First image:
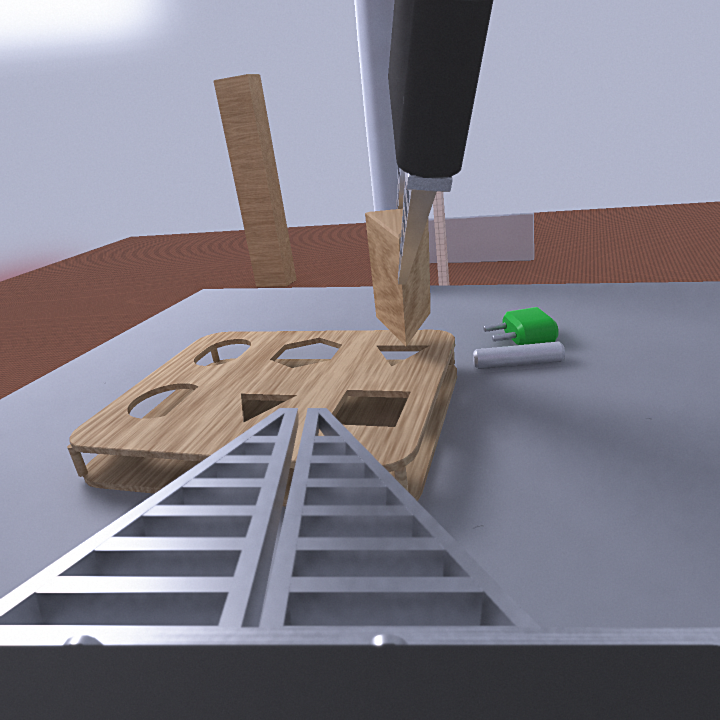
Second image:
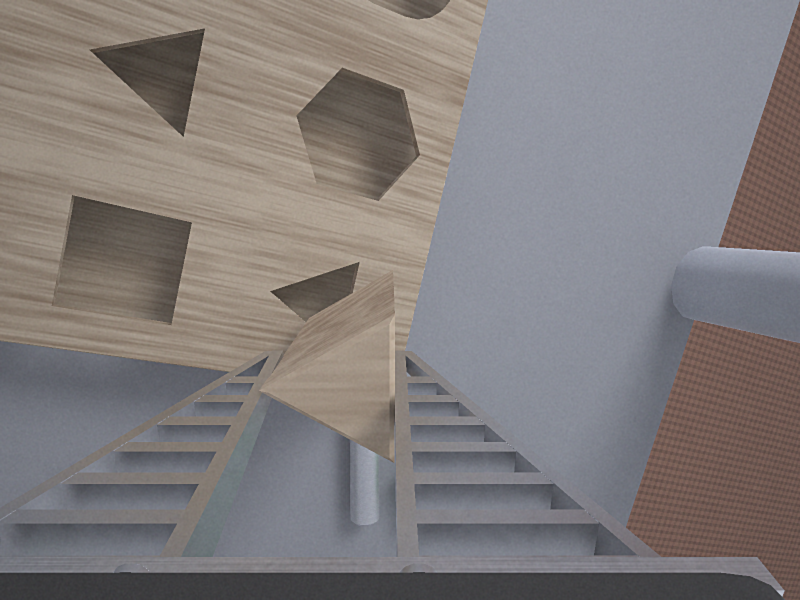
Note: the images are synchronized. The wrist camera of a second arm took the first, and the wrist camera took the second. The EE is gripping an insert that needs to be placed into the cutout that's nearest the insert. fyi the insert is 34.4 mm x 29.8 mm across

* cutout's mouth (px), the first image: (399, 352)
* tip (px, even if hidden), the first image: (404, 326)
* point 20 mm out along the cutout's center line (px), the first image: (396, 321)
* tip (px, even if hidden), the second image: (365, 317)
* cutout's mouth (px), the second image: (323, 301)
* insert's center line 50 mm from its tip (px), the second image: (356, 357)
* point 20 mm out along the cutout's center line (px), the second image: (336, 310)
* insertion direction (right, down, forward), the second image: [-0.33, -0.15, 0.93]
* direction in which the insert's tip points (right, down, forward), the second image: [0.00, -0.19, 0.98]
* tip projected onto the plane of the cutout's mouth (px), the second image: (356, 311)
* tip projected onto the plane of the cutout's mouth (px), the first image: (406, 343)
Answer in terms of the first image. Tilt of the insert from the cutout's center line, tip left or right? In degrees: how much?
left, 1°
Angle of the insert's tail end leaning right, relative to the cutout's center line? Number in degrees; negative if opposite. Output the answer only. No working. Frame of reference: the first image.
1
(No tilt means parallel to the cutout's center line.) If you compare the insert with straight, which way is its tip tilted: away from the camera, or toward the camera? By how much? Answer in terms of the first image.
Away from the camera, 19 degrees
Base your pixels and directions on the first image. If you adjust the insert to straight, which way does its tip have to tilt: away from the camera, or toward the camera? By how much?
Toward the camera, 19 degrees
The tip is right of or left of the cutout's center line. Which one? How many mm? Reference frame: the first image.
right, 4.7 mm
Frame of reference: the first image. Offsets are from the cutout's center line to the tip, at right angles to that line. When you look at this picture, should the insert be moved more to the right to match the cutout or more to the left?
left
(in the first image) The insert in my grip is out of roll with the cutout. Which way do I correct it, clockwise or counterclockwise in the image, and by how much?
Clockwise, by 14°.
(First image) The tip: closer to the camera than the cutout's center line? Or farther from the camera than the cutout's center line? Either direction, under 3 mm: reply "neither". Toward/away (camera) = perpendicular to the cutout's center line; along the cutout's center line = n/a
farther
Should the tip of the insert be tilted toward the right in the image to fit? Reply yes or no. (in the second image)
no
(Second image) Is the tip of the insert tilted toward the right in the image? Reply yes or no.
yes
